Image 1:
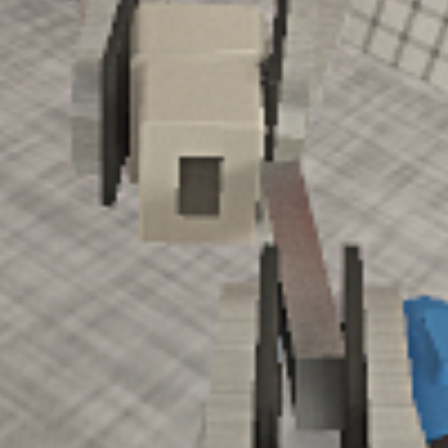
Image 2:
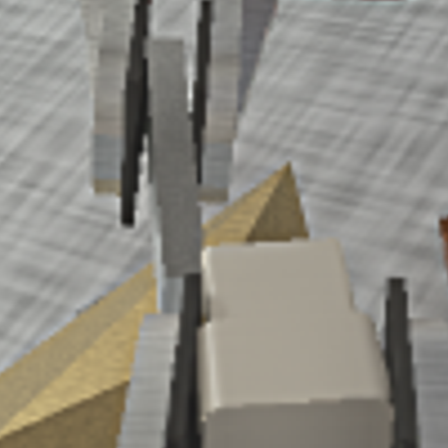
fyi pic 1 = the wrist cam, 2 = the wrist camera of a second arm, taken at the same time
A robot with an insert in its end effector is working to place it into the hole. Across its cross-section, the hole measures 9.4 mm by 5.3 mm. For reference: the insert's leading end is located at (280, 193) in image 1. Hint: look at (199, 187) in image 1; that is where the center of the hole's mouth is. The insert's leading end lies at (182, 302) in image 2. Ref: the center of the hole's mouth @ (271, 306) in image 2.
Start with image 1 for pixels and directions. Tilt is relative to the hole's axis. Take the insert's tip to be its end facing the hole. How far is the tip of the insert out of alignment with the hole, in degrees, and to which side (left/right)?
2 degrees, left
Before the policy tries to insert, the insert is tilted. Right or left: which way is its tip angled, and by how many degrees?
Left, 2 degrees
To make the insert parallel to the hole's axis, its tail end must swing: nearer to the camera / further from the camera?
Further
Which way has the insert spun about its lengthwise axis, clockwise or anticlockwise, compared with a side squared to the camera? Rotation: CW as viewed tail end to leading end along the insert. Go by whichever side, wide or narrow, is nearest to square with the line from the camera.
Clockwise
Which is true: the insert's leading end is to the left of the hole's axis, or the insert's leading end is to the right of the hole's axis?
Right
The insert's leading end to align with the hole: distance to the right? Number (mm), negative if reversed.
-9.9
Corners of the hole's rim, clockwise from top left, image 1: (179, 156), (223, 157), (218, 216), (176, 216)
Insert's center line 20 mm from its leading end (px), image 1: (297, 279)
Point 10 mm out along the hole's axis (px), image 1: (201, 238)
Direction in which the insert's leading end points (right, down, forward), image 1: [-0.06, -0.53, 0.85]
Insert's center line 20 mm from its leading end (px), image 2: (171, 176)
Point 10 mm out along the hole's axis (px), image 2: (263, 250)
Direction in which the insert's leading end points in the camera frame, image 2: [0.09, 0.78, -0.62]
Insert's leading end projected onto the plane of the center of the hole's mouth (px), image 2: (183, 310)
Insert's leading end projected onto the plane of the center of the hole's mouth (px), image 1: (279, 187)
